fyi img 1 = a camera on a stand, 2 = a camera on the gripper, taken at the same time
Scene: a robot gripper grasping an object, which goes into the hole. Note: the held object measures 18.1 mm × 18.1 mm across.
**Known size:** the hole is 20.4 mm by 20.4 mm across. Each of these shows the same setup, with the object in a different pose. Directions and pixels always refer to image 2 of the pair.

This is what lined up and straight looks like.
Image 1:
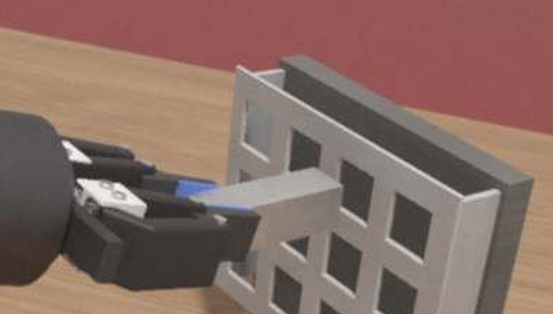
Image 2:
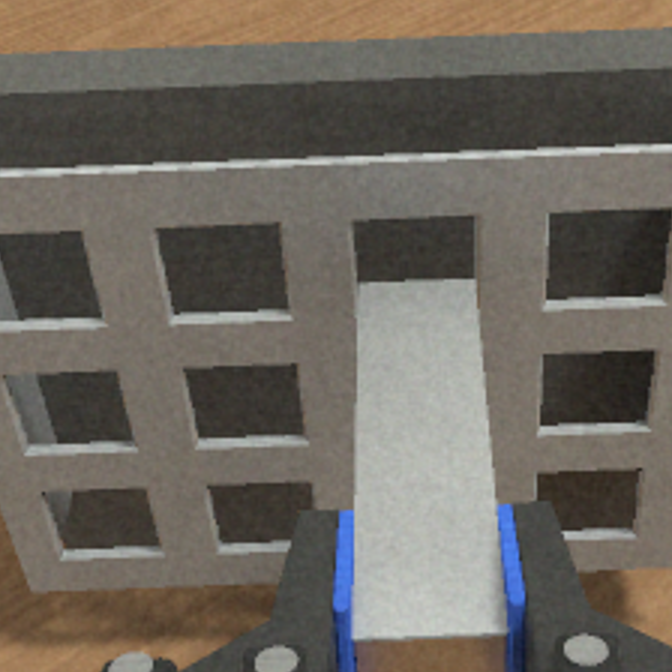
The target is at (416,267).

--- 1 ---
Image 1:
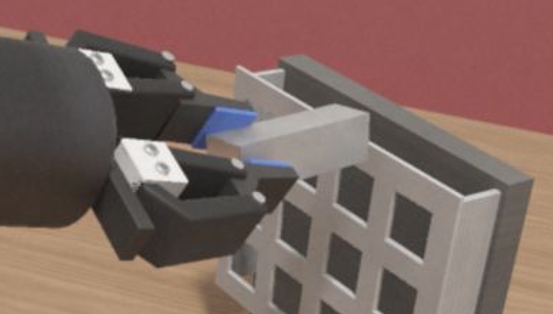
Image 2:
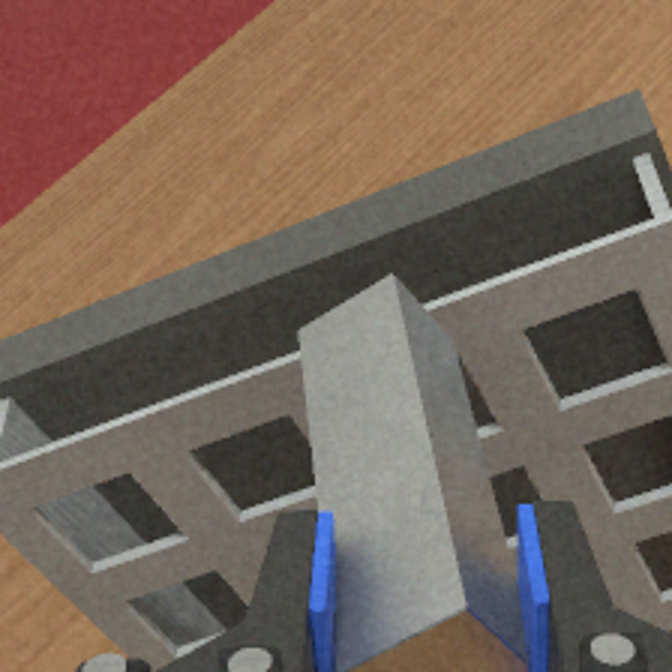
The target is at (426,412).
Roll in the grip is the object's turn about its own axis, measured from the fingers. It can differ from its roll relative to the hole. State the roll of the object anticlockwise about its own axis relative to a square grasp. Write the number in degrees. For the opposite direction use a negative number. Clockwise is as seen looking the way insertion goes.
30.8
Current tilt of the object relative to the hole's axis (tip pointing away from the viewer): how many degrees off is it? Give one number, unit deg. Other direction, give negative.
1.4
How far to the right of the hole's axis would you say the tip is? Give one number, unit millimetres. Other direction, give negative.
-7
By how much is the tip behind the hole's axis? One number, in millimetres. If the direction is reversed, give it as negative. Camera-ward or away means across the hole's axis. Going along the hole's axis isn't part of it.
-27
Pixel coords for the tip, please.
(376,334)
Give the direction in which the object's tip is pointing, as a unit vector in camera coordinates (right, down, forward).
[-0.15, -0.57, 0.81]

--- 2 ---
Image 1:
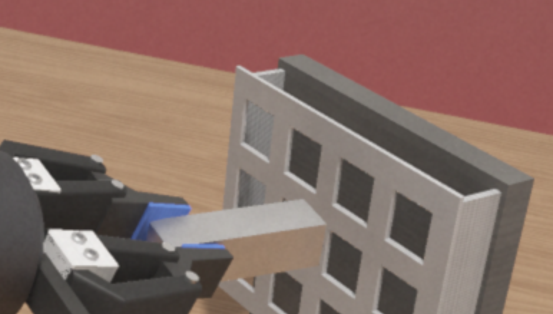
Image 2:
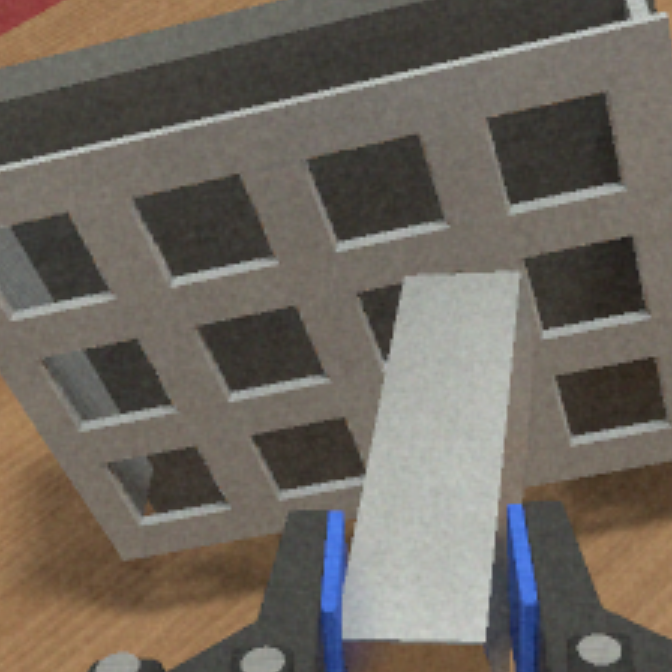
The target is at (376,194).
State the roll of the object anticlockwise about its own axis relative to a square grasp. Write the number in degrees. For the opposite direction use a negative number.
8.4
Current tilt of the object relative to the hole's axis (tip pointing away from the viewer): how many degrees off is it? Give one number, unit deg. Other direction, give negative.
-2.3
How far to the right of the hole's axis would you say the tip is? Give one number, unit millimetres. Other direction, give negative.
15
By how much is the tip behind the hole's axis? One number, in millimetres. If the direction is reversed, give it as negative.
1
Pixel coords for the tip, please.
(470,313)
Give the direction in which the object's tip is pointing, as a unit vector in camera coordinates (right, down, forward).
[0.13, -0.65, 0.75]

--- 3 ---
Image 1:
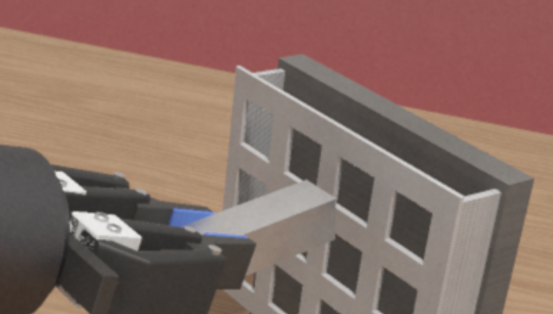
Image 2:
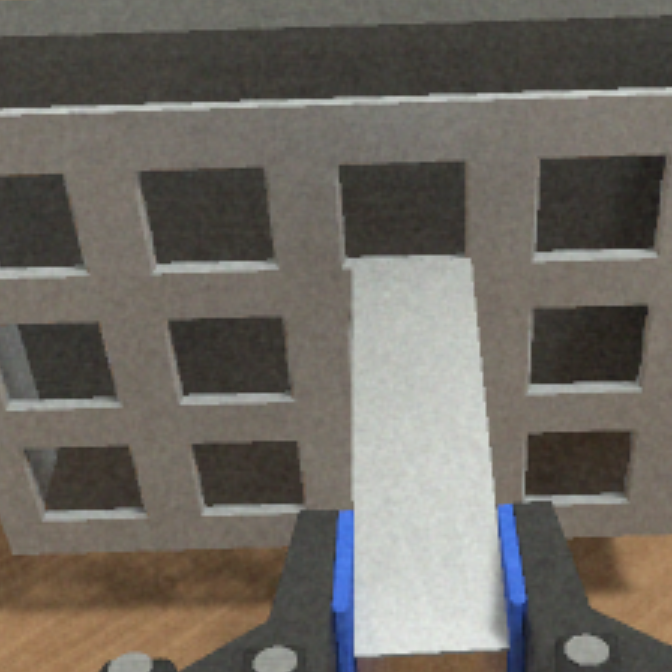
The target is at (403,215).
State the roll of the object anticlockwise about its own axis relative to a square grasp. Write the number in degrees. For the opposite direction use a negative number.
0.0
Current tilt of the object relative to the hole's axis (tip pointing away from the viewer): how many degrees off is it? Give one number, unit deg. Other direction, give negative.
-7.0
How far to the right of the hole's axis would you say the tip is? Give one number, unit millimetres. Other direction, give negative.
1
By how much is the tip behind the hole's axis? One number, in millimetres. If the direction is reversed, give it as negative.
4
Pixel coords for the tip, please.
(412,298)
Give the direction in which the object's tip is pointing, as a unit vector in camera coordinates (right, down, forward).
[-0.04, -0.70, 0.71]

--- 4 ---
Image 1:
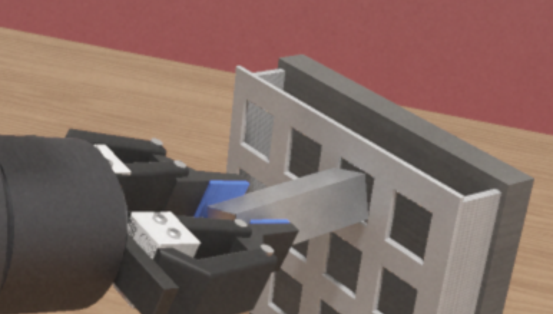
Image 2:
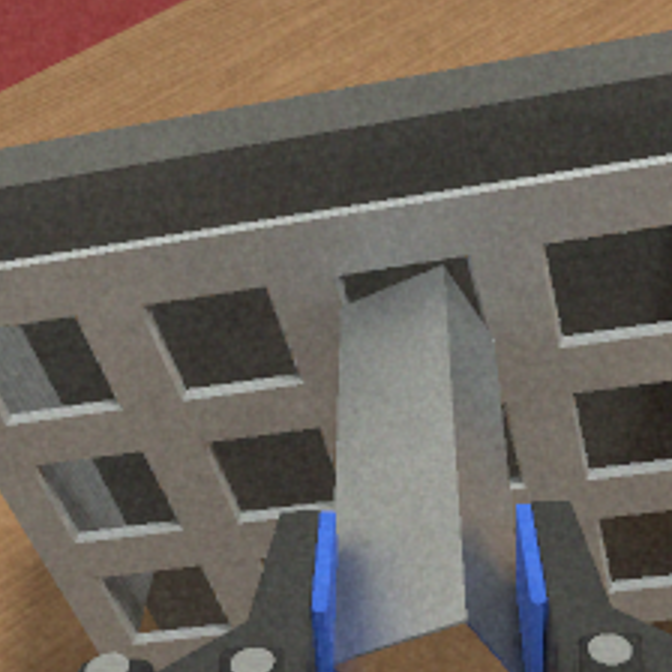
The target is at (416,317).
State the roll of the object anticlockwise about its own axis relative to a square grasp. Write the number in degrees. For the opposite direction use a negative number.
26.1
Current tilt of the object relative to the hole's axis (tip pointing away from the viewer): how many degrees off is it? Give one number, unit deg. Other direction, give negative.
-1.7
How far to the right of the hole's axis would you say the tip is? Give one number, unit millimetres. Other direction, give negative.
0
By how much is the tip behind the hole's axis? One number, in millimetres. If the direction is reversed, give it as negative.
0
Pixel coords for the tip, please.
(418,322)
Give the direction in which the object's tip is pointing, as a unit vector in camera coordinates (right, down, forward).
[-0.02, -0.62, 0.79]

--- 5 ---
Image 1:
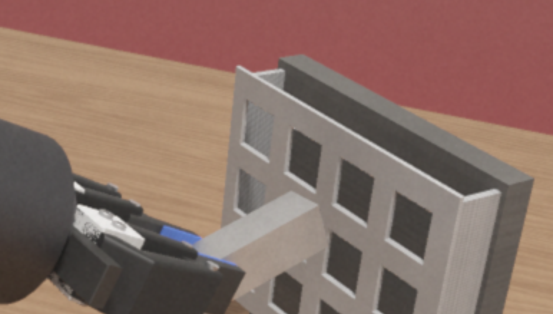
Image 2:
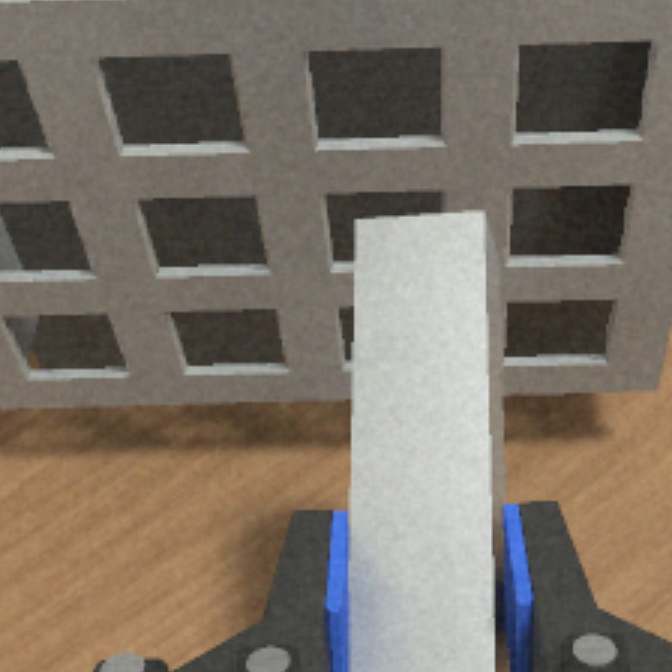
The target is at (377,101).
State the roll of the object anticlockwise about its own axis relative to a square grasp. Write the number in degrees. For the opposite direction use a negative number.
9.0
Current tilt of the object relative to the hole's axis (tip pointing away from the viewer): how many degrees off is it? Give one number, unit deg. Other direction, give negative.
-17.7
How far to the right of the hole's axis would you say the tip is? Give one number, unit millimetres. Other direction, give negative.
8
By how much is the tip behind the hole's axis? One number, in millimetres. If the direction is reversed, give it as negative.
2
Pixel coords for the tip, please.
(429,237)
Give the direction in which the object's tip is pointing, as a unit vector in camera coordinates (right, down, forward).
[0.00, -0.92, 0.40]
